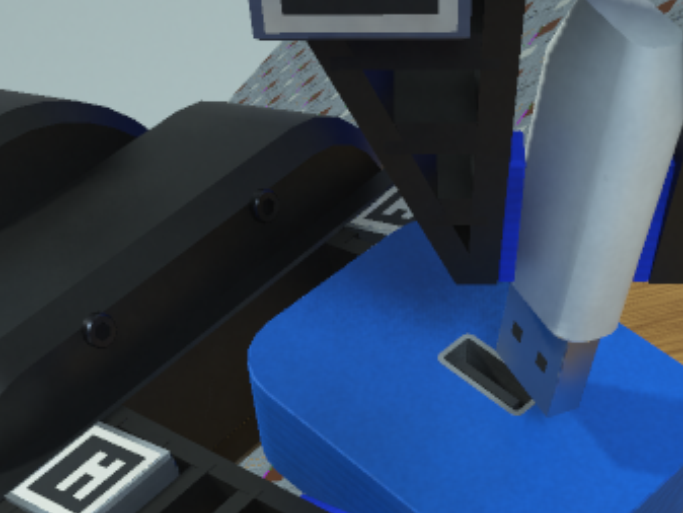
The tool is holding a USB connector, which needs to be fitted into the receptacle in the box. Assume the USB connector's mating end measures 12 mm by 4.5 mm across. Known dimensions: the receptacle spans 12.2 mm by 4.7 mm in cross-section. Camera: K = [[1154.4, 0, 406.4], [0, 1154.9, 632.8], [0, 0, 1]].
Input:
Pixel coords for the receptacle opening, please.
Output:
(491, 374)

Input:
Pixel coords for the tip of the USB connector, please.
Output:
(536, 379)

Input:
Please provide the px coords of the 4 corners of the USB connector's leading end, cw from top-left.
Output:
(494, 351), (526, 342), (579, 409), (546, 419)

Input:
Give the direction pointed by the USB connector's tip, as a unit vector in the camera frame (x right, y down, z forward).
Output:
[-0.10, 0.56, 0.82]

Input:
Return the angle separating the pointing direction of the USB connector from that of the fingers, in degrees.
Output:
8

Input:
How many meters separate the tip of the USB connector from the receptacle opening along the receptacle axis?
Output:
0.0046 m

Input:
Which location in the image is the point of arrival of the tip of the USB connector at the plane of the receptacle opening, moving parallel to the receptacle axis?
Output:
(532, 406)

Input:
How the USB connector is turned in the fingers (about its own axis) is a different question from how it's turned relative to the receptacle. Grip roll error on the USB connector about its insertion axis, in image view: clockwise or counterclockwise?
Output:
counterclockwise

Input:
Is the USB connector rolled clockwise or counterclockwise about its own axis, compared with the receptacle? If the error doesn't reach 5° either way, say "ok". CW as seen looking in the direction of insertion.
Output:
clockwise

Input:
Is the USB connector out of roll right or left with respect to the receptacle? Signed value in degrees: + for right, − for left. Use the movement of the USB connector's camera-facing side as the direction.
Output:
-19

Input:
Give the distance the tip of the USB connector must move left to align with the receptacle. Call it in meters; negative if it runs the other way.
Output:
0.0053

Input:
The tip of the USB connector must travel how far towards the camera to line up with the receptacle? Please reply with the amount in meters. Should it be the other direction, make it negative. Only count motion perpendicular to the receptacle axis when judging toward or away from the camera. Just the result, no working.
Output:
-0.0043

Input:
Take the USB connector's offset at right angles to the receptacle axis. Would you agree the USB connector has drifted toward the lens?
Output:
Yes

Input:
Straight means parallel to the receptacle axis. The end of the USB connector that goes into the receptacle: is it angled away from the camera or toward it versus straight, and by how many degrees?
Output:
Toward the camera, 6°

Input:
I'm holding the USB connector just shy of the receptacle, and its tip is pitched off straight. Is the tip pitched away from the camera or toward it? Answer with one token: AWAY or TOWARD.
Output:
TOWARD

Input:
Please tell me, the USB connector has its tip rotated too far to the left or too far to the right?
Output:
Too far to the left.

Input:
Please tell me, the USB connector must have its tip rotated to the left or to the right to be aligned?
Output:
To the right.
